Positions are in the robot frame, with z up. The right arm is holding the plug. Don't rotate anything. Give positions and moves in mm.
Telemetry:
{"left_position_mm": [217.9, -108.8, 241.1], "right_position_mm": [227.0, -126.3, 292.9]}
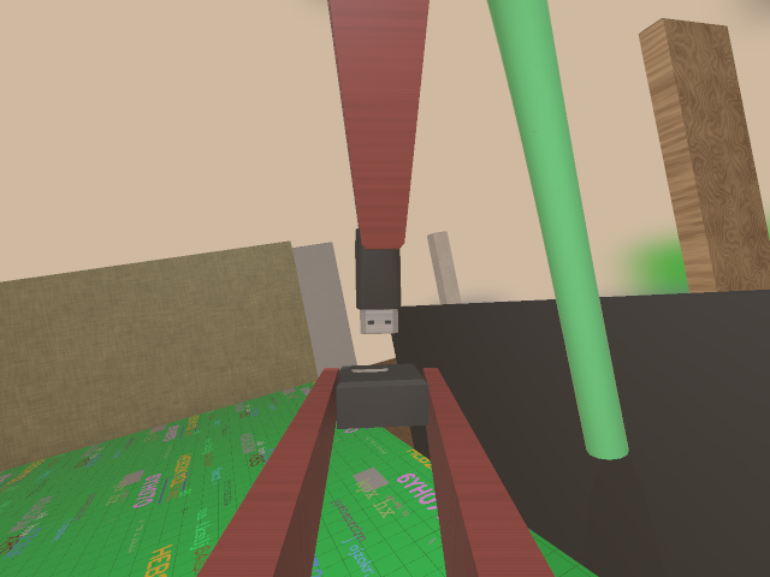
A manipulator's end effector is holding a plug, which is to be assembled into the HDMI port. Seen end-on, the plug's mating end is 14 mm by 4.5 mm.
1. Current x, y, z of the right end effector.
[227.0, -126.3, 292.9]
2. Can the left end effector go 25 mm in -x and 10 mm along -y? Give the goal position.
[192.9, -118.8, 241.1]
